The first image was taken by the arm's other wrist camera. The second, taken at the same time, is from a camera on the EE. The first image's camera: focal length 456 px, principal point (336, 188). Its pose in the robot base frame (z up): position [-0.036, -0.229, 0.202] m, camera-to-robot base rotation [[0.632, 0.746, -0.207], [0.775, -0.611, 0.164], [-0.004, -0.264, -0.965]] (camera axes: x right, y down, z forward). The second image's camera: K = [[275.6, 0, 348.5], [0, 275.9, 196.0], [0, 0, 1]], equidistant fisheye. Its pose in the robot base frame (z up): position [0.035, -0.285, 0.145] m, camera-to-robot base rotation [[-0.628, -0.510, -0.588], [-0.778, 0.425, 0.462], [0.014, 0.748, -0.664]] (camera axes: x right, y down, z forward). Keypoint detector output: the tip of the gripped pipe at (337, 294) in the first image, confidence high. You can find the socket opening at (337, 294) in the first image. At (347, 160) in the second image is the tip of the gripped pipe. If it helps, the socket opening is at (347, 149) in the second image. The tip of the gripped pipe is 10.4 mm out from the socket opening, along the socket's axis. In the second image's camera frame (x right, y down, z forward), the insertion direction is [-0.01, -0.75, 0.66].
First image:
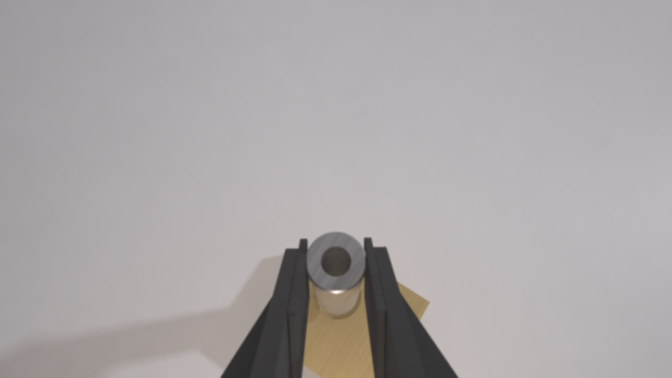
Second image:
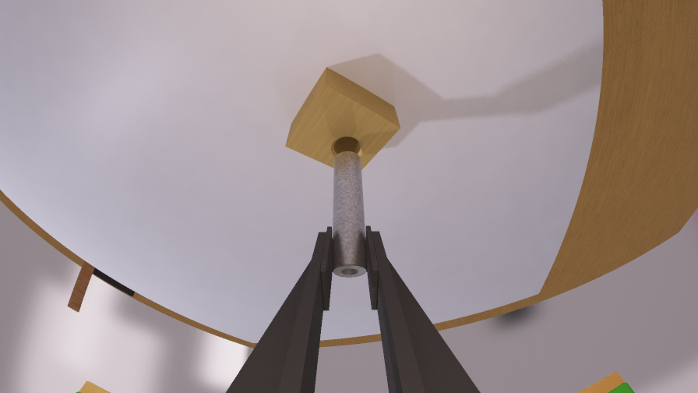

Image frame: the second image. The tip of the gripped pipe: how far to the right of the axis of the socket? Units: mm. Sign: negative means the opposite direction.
0.0
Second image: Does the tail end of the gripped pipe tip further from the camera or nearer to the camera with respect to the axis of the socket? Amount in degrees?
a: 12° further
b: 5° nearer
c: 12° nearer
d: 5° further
d
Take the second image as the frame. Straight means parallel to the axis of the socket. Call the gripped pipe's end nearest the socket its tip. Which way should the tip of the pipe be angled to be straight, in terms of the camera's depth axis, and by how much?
Away from the camera, 5°
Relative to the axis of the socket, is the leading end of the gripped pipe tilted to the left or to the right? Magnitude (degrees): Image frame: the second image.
0°
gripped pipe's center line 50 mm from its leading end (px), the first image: (336, 270)
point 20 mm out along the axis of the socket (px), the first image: (337, 292)
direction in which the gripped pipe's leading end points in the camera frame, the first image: [0.01, 0.34, 0.94]
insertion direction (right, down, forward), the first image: [0.00, 0.26, 0.96]
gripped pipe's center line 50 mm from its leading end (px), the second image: (349, 245)
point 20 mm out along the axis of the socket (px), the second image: (347, 173)
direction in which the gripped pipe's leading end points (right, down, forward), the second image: [-0.02, -0.80, 0.60]
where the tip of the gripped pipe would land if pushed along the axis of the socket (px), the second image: (347, 148)
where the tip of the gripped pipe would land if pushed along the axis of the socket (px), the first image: (337, 295)
